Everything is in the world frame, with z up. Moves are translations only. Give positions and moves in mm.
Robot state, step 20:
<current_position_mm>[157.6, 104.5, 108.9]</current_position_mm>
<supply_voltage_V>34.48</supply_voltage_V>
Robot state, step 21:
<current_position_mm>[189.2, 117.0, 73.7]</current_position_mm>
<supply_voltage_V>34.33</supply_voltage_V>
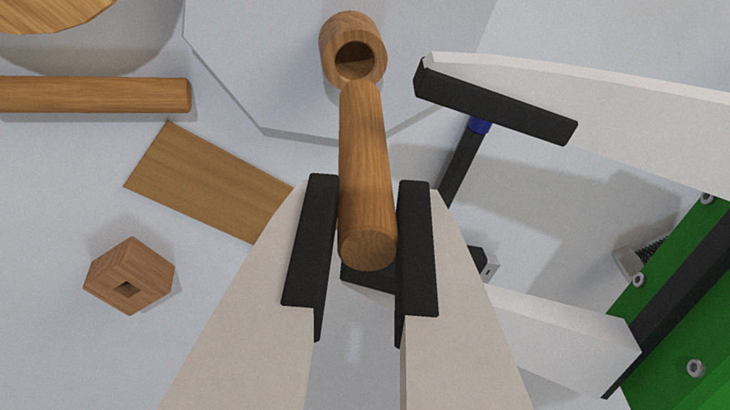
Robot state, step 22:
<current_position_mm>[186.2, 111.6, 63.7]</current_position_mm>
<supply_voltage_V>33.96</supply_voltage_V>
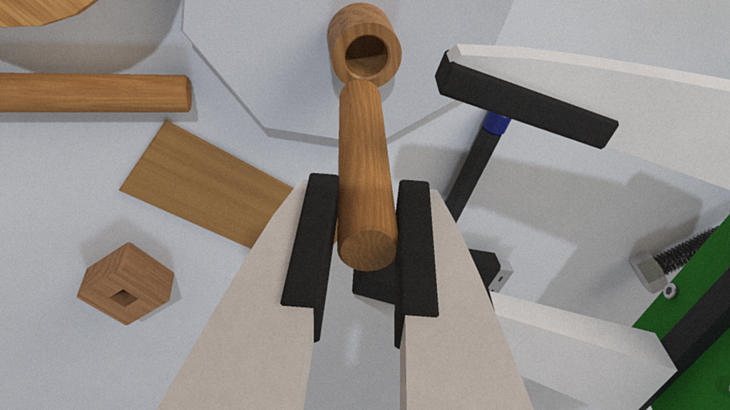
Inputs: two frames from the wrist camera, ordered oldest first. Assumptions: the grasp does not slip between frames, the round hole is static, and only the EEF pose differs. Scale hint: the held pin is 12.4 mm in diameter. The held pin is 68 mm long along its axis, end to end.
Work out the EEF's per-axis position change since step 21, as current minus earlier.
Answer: [-3.0, -5.4, -10.0]

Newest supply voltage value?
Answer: 33.96 V
